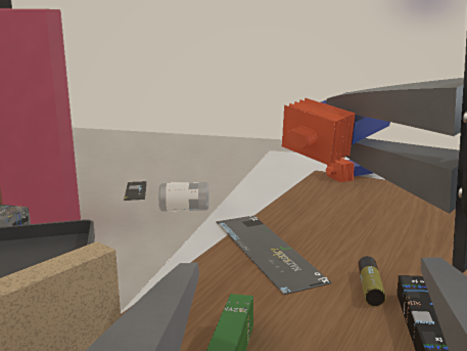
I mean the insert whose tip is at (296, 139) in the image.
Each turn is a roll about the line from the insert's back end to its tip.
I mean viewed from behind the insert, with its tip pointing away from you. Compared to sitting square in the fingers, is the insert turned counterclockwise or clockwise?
counterclockwise
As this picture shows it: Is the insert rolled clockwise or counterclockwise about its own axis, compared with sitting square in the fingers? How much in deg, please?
clockwise, 9°
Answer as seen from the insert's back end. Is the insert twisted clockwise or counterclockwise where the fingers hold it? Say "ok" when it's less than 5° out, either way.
counterclockwise
